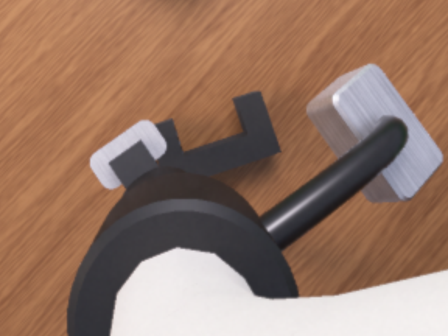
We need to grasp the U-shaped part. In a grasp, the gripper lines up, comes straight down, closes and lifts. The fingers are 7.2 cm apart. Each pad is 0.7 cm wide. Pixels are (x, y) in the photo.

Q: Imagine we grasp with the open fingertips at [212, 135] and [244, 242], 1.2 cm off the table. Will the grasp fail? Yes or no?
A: No
